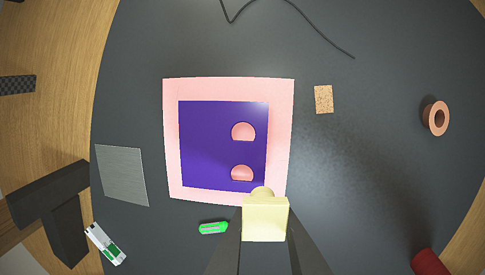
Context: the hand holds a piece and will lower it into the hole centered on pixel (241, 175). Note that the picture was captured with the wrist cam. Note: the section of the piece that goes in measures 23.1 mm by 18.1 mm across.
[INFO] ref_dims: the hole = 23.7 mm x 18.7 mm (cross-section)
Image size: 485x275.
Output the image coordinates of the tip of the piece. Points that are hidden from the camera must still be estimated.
[262, 197]
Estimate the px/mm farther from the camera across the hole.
0.9
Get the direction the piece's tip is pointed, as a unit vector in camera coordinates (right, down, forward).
[0.04, -0.16, 0.99]
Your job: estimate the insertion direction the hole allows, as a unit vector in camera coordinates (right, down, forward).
[0.11, -0.23, 0.97]
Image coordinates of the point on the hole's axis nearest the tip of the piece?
[238, 187]
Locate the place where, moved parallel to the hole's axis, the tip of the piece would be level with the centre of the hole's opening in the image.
[262, 184]
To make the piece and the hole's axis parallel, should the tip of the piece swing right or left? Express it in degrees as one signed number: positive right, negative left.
4
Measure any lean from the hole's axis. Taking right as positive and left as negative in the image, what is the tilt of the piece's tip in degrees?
-4°
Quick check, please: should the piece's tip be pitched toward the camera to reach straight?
Yes
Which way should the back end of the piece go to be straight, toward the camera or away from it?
Away from the camera, by 5°.
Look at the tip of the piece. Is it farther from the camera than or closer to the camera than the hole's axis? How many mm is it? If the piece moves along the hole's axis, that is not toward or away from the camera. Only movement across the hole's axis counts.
Farther, 5.9 mm
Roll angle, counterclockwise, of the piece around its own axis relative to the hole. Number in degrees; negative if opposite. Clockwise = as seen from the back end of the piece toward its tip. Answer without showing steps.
1
